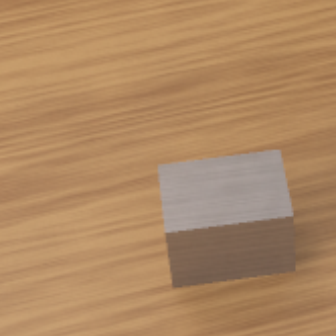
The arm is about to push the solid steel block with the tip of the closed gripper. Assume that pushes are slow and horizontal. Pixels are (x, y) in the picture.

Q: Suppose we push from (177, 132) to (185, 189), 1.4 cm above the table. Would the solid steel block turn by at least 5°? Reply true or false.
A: true
